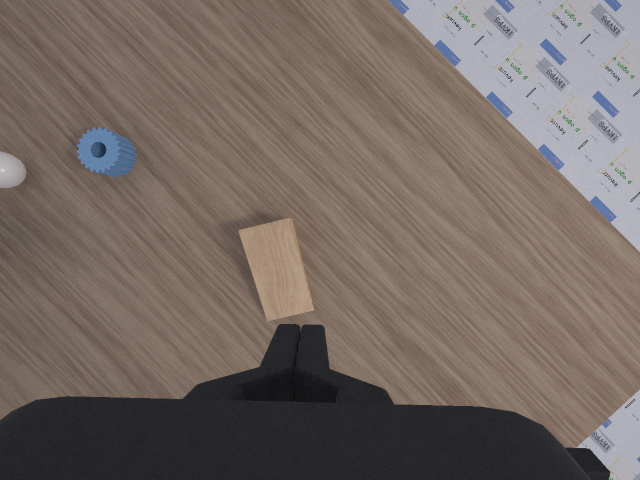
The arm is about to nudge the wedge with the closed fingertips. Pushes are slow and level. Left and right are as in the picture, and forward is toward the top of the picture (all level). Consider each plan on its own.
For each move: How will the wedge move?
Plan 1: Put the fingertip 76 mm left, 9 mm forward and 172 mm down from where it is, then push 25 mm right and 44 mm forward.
It slides, and turns clockwise by about 30° (seen from above).
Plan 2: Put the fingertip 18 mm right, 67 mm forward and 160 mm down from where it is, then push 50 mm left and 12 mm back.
It slides, and turns counterclockwise by about 15° (seen from above).
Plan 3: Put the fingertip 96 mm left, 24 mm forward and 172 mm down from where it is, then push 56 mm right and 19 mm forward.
It slides, and turns clockwise by about 40° (seen from above).
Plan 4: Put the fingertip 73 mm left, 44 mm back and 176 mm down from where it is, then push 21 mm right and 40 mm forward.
It slides, and turns counterclockwise by about 20° (seen from above).
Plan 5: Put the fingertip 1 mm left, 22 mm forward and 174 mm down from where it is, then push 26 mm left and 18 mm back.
It slides, and turns clockwise by about 30° (seen from above).
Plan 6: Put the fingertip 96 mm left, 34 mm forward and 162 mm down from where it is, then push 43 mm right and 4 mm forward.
It slides, and turns clockwise by about 20° (seen from above).
